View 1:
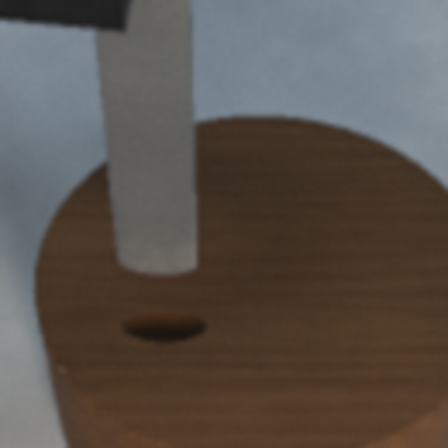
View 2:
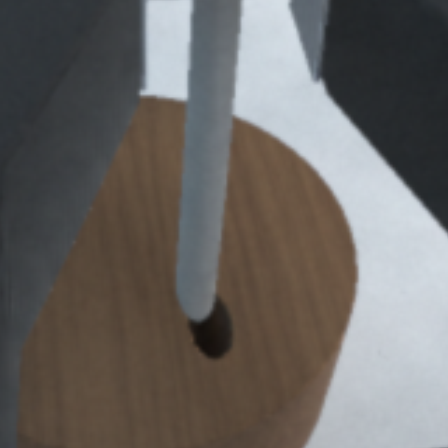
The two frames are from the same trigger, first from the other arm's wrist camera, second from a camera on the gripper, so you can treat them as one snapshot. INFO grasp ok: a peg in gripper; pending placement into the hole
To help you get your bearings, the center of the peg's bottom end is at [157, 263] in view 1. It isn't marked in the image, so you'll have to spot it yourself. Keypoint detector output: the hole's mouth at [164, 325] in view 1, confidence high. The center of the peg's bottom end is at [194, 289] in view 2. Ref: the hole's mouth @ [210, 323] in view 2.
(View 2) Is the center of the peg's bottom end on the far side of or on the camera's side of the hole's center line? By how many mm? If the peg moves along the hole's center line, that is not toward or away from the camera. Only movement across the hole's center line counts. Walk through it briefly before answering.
View 2: tip at [194, 289], hole at [210, 323]
View 1: tip at [157, 263], hole at [164, 325]
Let g be the gap along the axis, d the offset away from view 2's camera, and s the offset to the right in view 2
s ≈ -3.1 mm
In view 2 it looks 5.2 mm out along the axis: 0.56 g + 0.83 d + 0.01 s = 5.2
In view 1 it looks 10.2 mm out along the axis: 0.65 g - 0.25 d - 0.71 s = 10.2
Solving: g = 11.7 mm, d = -1.6 mm
=> camera's side, 1.6 mm

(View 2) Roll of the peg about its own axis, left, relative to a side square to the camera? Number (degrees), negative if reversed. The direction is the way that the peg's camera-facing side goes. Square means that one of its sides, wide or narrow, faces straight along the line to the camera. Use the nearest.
-8

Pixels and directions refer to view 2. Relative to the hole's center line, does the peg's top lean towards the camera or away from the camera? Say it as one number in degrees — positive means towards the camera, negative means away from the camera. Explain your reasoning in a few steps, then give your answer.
If it were straight, the peg would be seen about 36° from end-on
It's seen about 36° from end-on
Its top leans 36 - 36 = 0°
=> 0
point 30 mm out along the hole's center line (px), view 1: [154, 194]
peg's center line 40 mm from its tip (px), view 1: [144, 54]
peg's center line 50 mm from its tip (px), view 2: [212, 58]
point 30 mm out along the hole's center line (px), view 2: [224, 212]
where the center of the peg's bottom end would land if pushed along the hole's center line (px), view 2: [190, 329]
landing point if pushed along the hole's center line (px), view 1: [160, 310]
